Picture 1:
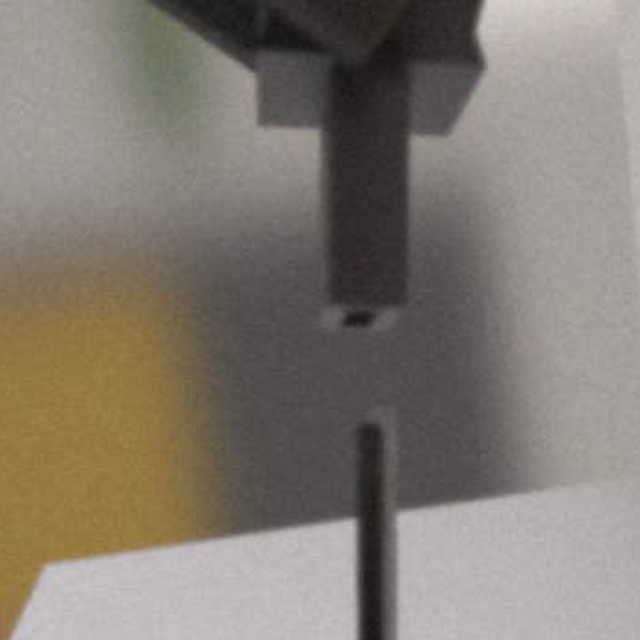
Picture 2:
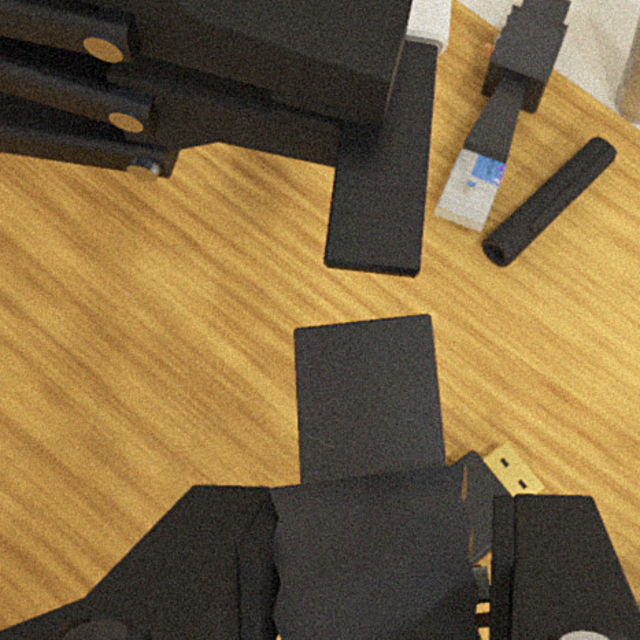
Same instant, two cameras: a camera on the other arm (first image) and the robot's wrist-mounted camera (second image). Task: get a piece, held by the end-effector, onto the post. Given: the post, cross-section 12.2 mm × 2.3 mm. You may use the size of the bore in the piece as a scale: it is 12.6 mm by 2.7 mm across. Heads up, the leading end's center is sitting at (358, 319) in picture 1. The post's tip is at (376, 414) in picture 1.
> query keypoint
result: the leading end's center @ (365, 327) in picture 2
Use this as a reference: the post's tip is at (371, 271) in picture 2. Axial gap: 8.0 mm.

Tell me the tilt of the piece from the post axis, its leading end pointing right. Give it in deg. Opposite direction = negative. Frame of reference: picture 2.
-10
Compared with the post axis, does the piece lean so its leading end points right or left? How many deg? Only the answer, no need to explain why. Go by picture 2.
left, 10°
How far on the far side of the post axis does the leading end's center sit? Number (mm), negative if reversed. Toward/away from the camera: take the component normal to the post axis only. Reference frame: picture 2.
-1
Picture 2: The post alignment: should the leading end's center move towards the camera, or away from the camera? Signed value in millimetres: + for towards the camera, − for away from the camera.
-1
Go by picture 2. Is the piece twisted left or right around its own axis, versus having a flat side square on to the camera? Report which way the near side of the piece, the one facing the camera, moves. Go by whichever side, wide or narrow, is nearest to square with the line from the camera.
left
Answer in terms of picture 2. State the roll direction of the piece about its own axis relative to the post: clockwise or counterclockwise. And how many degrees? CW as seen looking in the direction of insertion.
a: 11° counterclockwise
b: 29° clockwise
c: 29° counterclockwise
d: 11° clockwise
a
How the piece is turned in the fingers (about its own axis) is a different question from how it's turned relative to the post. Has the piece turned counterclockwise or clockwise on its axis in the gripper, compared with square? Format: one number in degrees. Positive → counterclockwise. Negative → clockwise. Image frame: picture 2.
0
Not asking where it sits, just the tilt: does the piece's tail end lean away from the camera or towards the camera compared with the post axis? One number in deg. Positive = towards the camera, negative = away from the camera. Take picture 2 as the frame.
-1
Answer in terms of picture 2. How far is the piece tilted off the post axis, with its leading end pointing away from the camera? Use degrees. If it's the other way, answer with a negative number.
-1
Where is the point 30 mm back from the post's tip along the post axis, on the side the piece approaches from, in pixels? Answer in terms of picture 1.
(374, 53)
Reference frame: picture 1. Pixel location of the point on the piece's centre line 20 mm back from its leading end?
(363, 87)
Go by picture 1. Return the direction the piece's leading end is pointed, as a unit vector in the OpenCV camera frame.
[-0.01, 0.99, -0.11]
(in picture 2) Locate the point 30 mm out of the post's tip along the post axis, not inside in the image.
(346, 515)
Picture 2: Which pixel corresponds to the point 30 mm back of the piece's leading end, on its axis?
(384, 587)
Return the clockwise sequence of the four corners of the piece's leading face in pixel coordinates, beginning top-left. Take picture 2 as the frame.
(292, 327), (430, 312), (433, 327), (302, 342)
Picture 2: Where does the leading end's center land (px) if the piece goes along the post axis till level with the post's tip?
(371, 267)
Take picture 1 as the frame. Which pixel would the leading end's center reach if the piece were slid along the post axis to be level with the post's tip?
(359, 414)
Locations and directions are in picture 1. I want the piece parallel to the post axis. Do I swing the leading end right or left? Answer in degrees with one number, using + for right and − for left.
1
